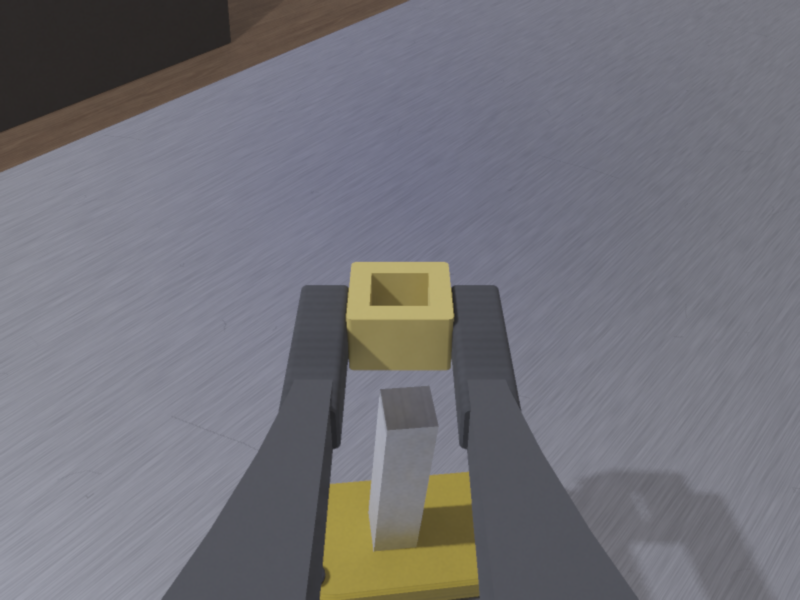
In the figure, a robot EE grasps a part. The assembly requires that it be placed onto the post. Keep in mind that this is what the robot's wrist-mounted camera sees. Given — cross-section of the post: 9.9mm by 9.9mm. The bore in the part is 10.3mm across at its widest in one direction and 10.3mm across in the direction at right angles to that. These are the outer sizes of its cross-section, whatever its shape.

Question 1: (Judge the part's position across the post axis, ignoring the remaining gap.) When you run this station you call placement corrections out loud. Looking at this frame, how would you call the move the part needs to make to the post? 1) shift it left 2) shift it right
2

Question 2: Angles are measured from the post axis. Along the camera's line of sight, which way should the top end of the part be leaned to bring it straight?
Toward the camera

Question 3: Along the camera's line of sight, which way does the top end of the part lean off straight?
Away from the camera

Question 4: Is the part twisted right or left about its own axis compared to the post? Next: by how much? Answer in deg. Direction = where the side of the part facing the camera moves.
left, 9°

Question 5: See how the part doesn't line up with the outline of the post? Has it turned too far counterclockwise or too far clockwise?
clockwise

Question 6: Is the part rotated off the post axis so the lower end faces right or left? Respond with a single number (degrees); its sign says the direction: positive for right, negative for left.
5

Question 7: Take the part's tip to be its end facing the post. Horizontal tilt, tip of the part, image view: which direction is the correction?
Left

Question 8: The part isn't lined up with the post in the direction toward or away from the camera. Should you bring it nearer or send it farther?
Nearer

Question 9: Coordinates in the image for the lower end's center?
[399, 340]

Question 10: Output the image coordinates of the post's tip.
[408, 407]

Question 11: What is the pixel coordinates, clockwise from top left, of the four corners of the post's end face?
[380, 389], [429, 385], [438, 426], [386, 430]

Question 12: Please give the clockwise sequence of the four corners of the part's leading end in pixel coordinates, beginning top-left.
[353, 311], [446, 311], [451, 371], [348, 371]

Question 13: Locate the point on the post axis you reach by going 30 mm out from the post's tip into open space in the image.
[424, 295]

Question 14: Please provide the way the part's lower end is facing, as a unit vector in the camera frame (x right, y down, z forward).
[0.00, 0.82, 0.57]

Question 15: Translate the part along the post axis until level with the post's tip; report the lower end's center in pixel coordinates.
[394, 389]

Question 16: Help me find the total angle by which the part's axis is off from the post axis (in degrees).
10°
